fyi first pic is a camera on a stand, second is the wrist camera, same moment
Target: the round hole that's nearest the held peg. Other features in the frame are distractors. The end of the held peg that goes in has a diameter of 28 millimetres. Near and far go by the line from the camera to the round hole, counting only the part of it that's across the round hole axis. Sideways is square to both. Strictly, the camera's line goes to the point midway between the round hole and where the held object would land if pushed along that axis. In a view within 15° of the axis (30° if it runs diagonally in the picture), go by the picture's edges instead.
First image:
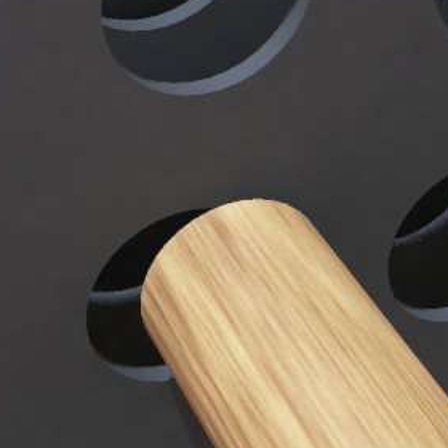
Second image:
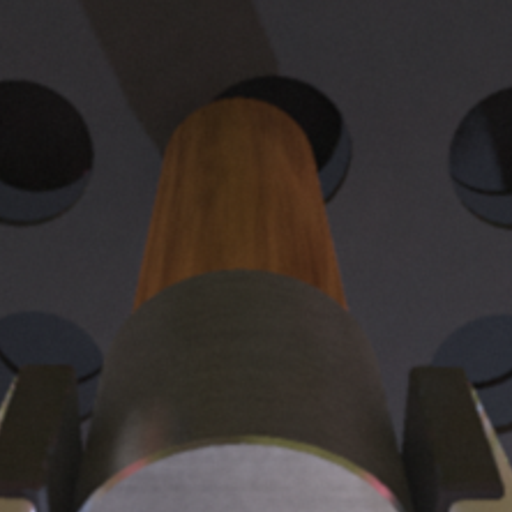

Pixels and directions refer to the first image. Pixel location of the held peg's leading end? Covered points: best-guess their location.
[227, 273]
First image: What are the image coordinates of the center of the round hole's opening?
[184, 297]
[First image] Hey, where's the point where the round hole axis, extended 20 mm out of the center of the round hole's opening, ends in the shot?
[242, 383]
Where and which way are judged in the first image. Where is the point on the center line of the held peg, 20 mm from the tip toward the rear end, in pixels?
[286, 361]
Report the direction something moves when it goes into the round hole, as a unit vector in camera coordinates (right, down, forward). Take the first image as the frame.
[-0.37, -0.47, 0.80]
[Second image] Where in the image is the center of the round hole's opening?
[272, 152]
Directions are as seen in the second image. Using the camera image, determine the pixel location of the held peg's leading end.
[238, 167]
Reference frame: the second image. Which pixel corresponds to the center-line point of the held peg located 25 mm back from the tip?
[238, 213]
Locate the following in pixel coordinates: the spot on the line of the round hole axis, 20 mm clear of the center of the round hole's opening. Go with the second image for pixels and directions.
[274, 188]
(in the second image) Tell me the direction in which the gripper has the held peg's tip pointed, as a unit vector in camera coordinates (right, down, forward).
[-0.01, -0.52, 0.85]
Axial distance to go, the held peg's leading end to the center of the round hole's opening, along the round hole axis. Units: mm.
0.4 mm
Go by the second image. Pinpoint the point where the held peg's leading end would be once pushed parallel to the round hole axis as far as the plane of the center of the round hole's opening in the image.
[238, 167]
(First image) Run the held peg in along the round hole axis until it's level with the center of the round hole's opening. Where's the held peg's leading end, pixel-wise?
[225, 272]
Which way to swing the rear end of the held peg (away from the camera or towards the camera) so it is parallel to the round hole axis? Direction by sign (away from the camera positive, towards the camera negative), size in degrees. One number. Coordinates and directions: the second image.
1
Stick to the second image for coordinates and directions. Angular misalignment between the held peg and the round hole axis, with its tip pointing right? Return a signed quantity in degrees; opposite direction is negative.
-1
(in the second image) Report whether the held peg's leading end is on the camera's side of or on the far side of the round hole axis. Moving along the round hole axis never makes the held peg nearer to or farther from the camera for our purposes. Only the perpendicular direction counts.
far side
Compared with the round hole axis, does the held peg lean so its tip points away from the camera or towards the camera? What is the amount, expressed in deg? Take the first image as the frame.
1° towards
